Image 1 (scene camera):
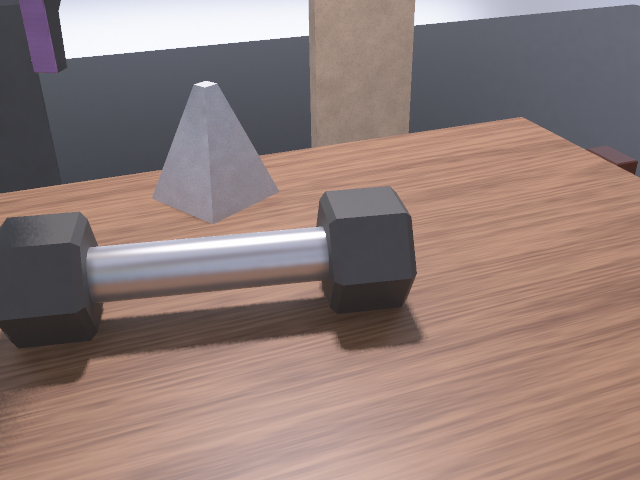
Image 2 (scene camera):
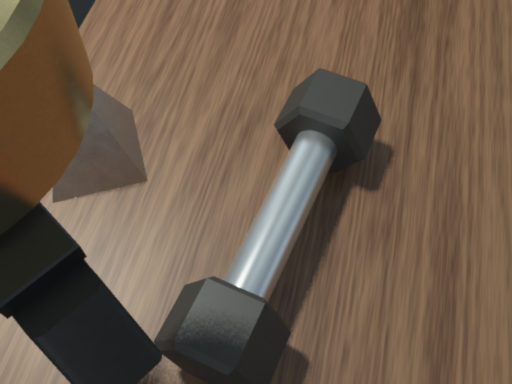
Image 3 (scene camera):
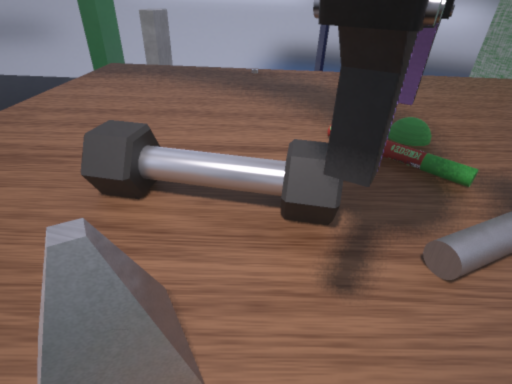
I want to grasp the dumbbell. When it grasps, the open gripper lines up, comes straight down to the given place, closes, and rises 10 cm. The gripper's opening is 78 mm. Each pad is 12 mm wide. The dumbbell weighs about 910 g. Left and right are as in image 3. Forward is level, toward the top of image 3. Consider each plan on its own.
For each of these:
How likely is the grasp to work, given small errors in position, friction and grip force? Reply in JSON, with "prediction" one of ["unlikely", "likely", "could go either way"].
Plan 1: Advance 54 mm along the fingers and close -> {"prediction": "unlikely"}
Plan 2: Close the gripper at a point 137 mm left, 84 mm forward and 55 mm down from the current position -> {"prediction": "unlikely"}
